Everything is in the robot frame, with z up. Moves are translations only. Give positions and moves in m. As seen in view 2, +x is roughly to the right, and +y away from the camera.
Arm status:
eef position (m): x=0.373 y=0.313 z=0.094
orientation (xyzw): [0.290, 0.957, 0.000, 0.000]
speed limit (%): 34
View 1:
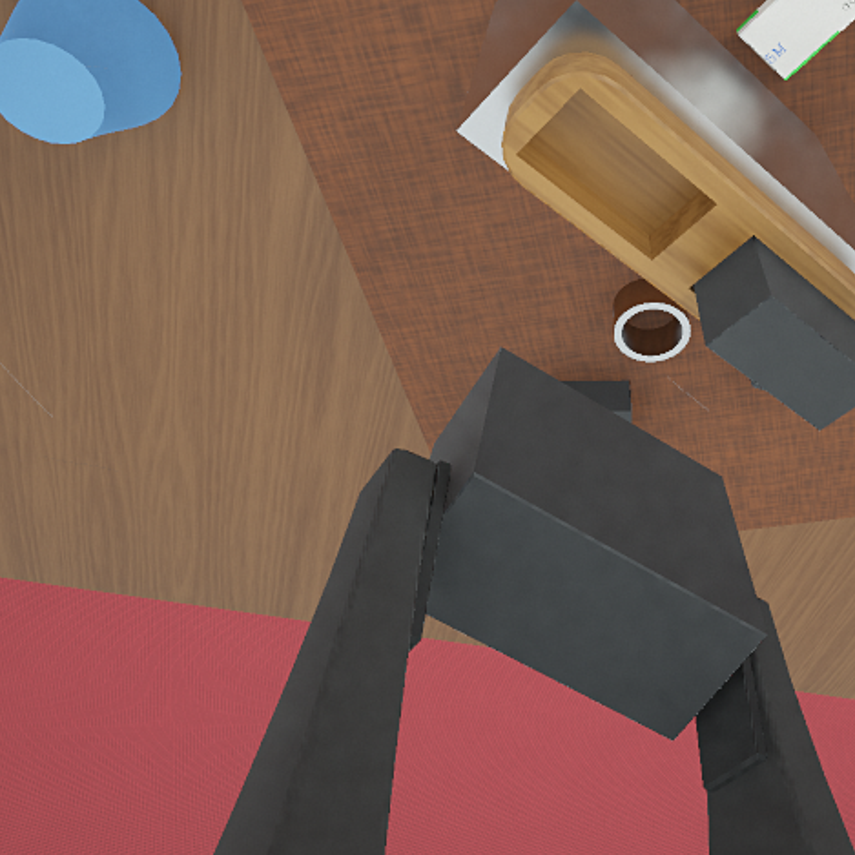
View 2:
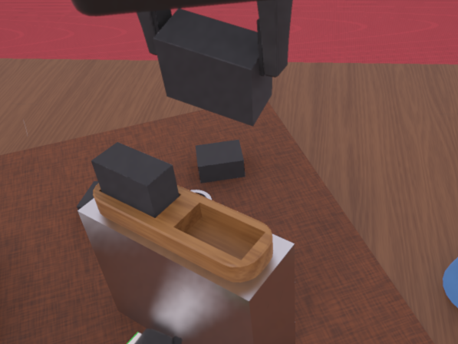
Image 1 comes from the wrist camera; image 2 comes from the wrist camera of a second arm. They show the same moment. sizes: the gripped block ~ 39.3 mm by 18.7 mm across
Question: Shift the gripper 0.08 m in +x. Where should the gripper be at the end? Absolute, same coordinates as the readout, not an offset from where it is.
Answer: x=0.453 y=0.313 z=0.094
